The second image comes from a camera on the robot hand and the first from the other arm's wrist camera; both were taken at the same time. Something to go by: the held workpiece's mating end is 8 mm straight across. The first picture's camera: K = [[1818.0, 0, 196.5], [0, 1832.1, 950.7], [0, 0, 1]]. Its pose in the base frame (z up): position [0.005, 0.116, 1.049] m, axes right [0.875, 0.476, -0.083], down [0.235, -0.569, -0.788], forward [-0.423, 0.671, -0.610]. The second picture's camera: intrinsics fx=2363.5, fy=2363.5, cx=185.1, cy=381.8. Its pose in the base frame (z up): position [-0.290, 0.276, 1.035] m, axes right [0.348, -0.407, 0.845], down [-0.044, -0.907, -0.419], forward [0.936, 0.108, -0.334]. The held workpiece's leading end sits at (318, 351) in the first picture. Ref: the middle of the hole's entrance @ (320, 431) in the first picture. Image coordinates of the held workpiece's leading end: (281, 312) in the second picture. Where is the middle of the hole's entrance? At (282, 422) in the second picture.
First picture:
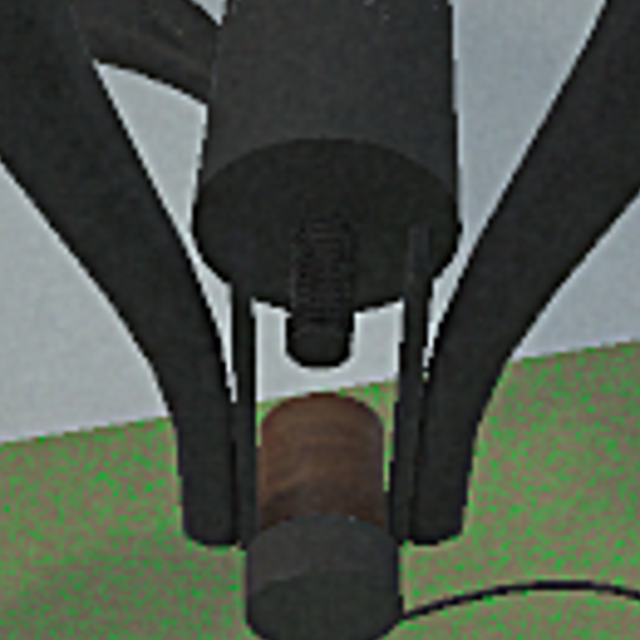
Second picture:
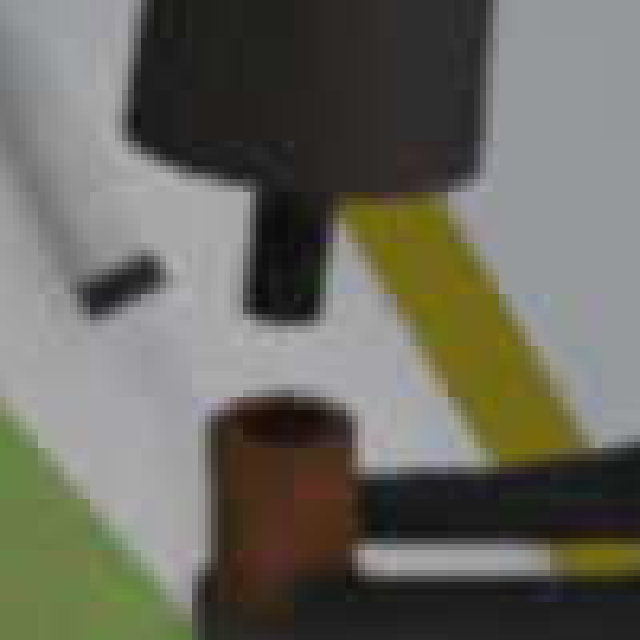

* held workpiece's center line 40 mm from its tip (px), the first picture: (335, 60)
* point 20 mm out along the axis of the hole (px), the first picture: (318, 289)
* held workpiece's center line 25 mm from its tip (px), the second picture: (313, 41)
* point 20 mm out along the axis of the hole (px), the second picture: (281, 219)
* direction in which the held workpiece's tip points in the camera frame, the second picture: [-0.09, 0.92, 0.38]
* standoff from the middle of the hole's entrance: 11.1 mm
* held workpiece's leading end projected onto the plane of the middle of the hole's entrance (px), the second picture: (281, 423)
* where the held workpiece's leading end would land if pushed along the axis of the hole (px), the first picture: (319, 431)
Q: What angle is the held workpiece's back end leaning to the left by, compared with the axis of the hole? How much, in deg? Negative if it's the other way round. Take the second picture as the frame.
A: -6
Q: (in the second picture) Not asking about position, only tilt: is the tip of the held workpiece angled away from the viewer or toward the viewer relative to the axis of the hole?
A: toward
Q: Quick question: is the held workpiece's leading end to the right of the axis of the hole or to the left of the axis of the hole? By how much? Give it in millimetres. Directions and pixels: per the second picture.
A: left, 0.1 mm
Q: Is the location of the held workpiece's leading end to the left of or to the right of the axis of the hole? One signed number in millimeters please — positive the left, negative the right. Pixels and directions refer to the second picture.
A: 0.1
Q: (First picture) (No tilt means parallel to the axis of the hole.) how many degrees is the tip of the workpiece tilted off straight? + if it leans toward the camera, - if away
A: -6°
